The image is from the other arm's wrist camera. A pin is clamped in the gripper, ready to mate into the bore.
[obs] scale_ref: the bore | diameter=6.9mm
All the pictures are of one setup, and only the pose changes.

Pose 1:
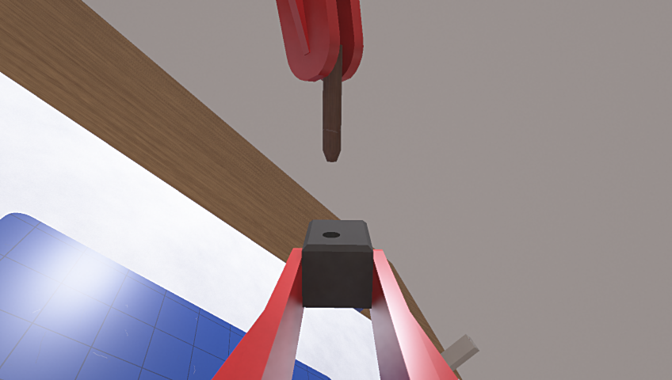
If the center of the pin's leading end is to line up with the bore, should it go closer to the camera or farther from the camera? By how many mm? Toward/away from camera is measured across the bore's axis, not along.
0.0 mm

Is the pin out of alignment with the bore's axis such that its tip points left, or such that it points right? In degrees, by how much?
0.0 degrees
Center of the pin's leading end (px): (331, 161)
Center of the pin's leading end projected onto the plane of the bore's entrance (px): (331, 234)
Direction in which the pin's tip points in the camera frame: [-0.01, 0.97, 0.22]

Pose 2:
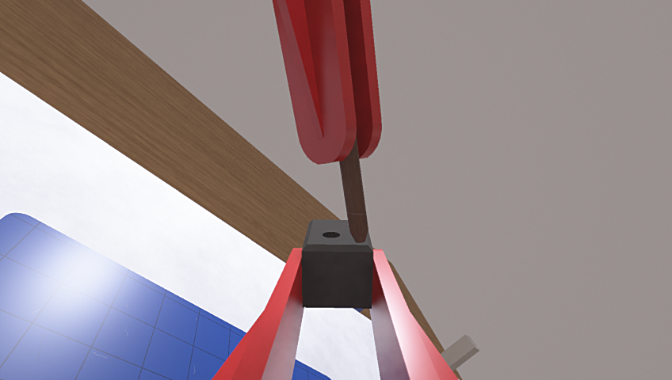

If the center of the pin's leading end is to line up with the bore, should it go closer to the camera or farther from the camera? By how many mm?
10.9 mm farther

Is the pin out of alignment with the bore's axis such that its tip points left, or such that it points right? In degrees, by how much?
8.9 degrees right
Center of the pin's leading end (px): (360, 240)
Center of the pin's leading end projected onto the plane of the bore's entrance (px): (360, 246)
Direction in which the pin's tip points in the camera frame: [0.15, 0.95, 0.27]

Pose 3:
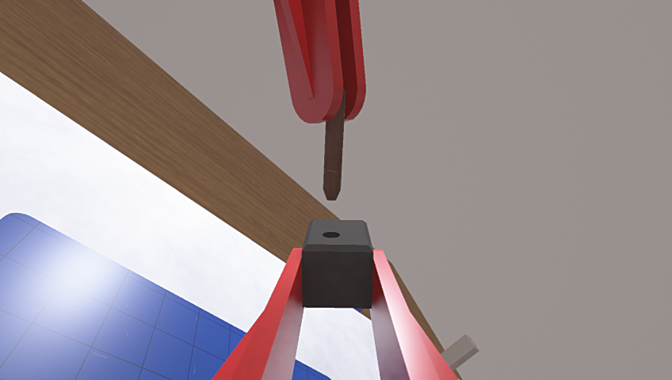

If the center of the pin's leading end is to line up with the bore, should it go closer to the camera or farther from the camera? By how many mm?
0.0 mm

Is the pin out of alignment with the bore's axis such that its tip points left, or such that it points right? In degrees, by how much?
2.1 degrees left
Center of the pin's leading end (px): (331, 199)
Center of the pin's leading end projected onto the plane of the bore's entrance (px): (331, 234)
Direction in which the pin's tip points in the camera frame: [-0.05, 0.98, 0.19]

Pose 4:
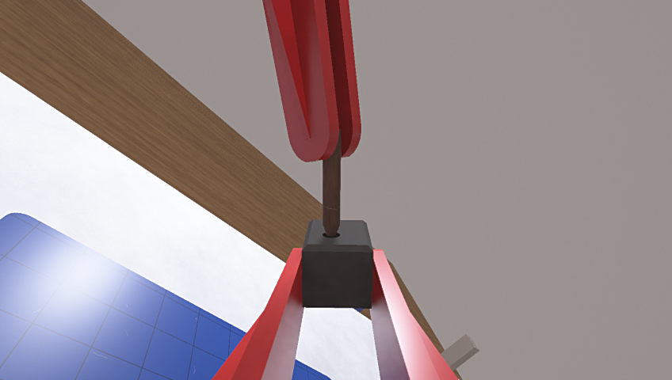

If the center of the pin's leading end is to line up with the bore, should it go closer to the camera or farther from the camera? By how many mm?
0.0 mm

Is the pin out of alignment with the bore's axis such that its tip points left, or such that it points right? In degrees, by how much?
0.0 degrees
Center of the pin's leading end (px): (331, 234)
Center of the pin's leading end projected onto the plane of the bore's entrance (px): (331, 234)
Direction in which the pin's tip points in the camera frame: [-0.01, 0.97, 0.22]

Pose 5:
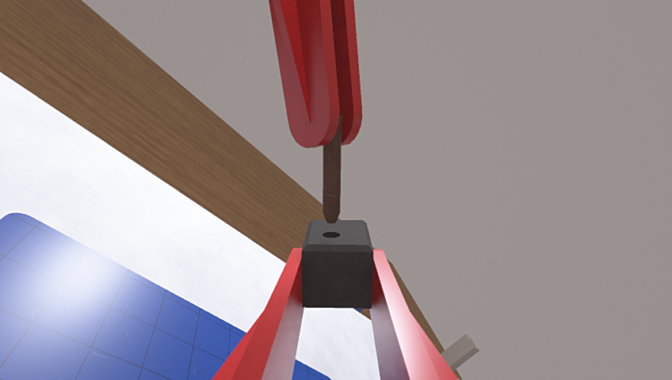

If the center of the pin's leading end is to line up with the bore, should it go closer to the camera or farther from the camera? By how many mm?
0.0 mm

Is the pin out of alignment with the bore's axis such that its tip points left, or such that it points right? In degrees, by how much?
0.1 degrees left
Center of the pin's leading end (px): (331, 222)
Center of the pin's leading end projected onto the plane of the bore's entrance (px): (331, 234)
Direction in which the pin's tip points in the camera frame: [-0.01, 0.97, 0.22]
